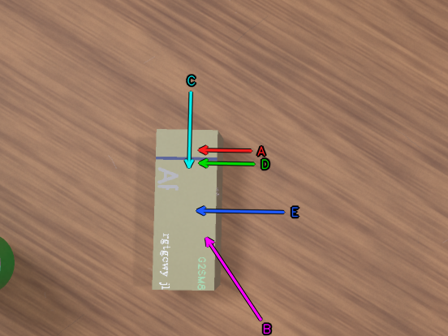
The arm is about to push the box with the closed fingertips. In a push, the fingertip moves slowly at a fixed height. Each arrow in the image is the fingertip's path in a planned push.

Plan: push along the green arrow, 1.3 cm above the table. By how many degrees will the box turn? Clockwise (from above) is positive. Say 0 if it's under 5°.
-24
